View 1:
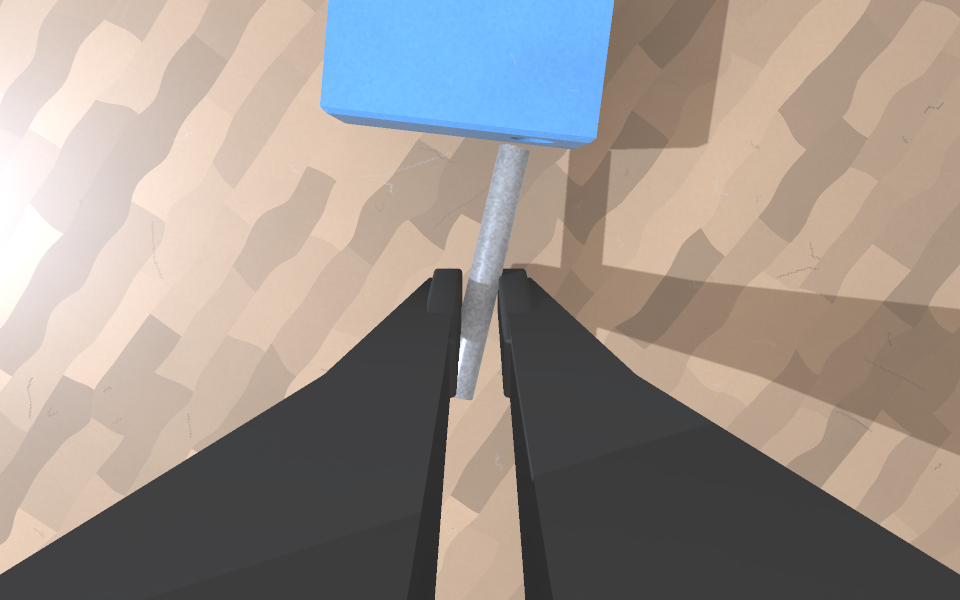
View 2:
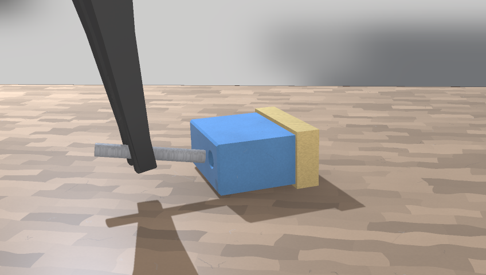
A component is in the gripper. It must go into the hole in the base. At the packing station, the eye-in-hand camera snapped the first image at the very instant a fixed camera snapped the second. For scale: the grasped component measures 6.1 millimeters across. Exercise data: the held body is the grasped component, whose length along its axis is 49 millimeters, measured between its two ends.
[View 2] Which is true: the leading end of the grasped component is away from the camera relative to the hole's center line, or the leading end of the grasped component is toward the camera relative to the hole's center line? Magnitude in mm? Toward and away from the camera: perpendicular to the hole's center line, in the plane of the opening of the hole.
away, 2.7 mm
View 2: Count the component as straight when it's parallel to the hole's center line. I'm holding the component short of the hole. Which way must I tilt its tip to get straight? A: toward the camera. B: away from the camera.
B
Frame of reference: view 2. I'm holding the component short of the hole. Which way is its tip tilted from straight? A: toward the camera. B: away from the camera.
A
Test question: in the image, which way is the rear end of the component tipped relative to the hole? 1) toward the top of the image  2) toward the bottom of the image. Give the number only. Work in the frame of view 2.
1
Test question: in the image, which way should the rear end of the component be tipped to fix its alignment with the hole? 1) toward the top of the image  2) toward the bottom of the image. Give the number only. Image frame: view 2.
2
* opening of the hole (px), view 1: [531, 140]
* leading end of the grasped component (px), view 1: [514, 149]
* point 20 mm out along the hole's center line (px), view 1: [519, 242]
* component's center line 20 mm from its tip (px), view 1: [491, 249]
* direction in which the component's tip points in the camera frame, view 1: [0.23, -0.97, 0.03]
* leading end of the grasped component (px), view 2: [204, 156]
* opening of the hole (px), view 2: [210, 159]
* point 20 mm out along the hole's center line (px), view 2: [168, 165]
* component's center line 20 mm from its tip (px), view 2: [161, 153]
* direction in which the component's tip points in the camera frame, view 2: [0.97, 0.07, 0.24]
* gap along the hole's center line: 2.1 mm
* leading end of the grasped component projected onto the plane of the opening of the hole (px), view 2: [209, 155]
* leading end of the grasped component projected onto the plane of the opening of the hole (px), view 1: [516, 138]
